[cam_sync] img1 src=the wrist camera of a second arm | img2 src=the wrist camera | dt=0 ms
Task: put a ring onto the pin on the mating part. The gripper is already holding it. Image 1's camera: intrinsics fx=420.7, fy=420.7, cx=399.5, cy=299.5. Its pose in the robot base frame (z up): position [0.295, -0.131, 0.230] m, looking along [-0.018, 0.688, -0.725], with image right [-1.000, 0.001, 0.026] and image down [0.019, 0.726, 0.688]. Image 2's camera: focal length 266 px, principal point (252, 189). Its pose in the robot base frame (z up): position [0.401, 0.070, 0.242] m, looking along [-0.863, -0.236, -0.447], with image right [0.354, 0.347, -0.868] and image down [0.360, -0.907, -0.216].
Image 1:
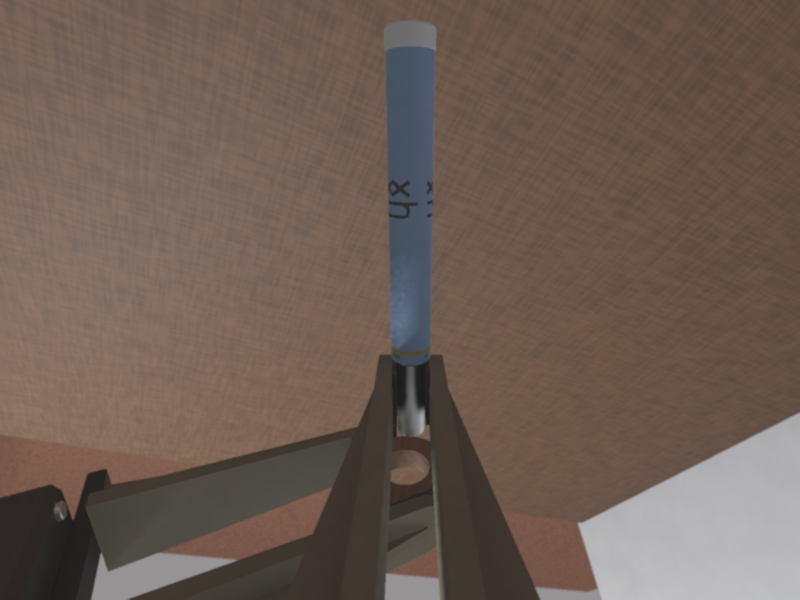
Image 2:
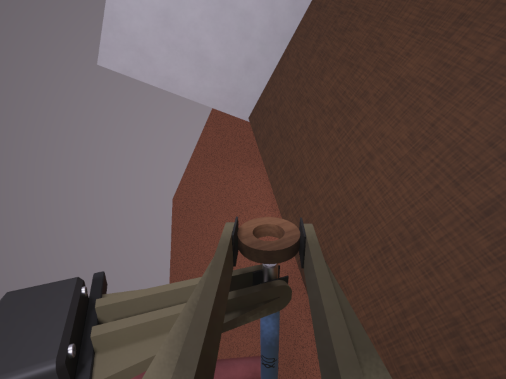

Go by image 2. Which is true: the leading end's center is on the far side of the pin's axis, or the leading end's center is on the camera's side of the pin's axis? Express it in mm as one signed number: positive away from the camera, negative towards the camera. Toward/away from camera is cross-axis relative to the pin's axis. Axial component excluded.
-3
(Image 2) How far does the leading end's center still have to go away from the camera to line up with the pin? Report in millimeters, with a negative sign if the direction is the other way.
+3
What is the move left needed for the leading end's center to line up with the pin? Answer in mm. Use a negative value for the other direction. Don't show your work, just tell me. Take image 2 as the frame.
-1
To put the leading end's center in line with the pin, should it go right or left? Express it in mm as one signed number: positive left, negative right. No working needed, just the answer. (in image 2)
-1
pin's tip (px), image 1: (411, 429)
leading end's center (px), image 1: (405, 466)
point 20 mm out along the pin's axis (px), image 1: (411, 475)
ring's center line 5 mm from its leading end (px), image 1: (405, 477)
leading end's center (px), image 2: (268, 244)
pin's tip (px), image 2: (270, 262)
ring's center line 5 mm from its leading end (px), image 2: (268, 236)
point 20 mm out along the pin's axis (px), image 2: (270, 232)
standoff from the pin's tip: 14 mm
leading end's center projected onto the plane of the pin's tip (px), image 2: (268, 265)
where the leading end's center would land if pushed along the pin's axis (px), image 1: (404, 433)
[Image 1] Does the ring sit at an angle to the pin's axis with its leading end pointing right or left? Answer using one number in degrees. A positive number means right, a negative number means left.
0
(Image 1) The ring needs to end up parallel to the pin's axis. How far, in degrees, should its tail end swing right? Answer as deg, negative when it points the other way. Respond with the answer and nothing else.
0
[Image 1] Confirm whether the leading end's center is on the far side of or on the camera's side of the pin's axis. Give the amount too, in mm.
camera's side, 2 mm
